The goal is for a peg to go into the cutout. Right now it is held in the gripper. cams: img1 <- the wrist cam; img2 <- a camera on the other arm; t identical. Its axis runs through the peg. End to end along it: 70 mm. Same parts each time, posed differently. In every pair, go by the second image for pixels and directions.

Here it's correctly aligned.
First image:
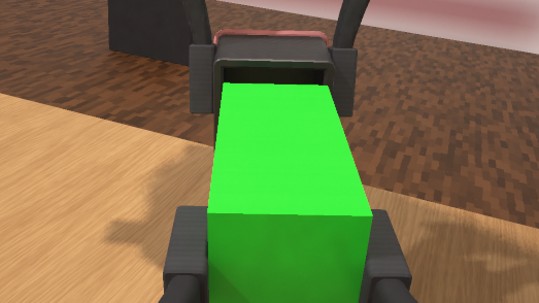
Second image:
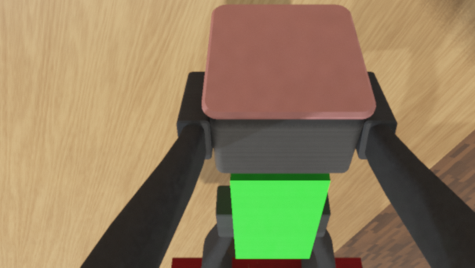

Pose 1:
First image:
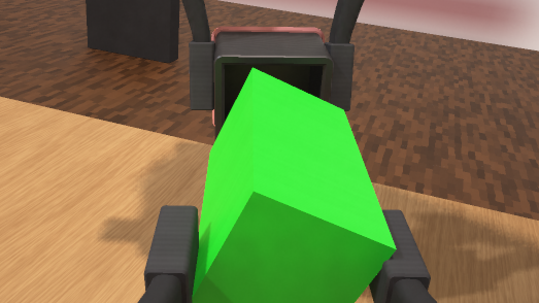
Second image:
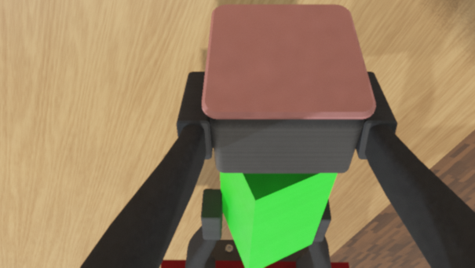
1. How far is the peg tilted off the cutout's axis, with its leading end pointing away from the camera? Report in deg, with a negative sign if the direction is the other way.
1
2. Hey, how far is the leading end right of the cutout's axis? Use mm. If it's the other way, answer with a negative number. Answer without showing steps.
0.0
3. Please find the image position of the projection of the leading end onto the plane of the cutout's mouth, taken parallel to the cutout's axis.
[279, 117]
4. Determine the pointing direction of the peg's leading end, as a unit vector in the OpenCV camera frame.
[0.04, -0.73, -0.69]

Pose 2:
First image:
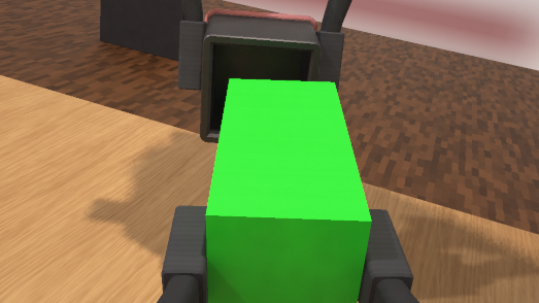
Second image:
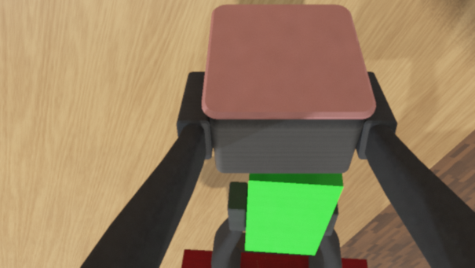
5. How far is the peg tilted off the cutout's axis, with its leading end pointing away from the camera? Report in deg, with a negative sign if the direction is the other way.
-1
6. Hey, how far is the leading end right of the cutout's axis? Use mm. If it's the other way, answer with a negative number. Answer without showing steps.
6.2
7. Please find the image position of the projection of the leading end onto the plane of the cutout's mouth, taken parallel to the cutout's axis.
[299, 110]
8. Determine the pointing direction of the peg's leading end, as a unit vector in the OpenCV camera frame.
[0.03, -0.70, -0.71]
